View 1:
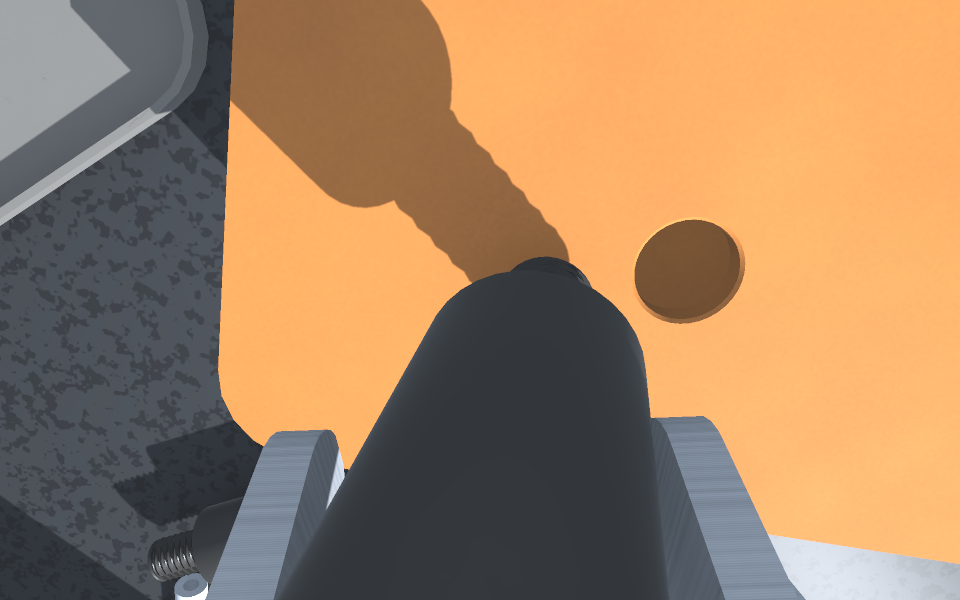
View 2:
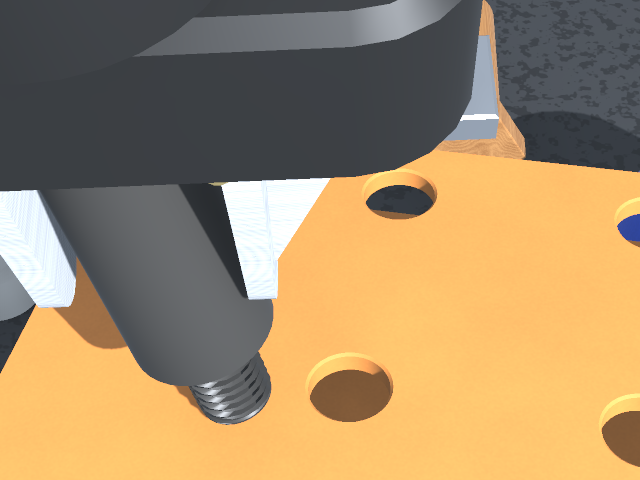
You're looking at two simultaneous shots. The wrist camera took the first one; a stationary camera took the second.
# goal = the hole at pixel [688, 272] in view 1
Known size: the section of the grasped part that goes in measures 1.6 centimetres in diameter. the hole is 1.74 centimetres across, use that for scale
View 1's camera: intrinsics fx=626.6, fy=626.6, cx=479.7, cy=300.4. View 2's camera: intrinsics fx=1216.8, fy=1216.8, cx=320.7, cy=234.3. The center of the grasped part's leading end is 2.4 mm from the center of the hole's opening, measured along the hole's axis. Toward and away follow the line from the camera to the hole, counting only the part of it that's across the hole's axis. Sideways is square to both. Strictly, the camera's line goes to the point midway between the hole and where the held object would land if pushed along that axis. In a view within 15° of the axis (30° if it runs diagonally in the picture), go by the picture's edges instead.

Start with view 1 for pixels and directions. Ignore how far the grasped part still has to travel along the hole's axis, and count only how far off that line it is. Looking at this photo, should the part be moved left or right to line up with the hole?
It should be moved right.
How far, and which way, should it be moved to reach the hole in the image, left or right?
22 mm right
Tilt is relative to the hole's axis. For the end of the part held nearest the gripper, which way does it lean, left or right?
left
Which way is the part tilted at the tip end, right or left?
Right
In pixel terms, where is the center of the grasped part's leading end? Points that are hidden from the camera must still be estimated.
(546, 300)
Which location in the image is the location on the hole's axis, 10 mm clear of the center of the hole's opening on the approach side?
(709, 294)
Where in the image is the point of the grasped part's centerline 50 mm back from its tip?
(499, 523)
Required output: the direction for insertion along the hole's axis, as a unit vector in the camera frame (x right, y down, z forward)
[-0.01, -0.38, 0.93]
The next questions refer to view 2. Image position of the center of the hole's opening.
(349, 386)
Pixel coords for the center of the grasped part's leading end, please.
(236, 394)
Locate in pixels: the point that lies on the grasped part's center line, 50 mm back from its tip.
(157, 233)
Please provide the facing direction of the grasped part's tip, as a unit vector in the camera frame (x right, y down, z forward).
[0.23, 0.67, 0.71]
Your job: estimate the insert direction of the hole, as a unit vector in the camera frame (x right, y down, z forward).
[0.04, 0.71, 0.70]
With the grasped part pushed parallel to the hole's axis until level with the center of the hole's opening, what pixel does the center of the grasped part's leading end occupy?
(237, 402)
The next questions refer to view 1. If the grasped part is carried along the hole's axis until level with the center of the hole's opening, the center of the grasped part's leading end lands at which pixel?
(545, 294)
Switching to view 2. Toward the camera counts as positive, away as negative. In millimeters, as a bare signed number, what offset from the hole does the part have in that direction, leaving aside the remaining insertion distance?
1
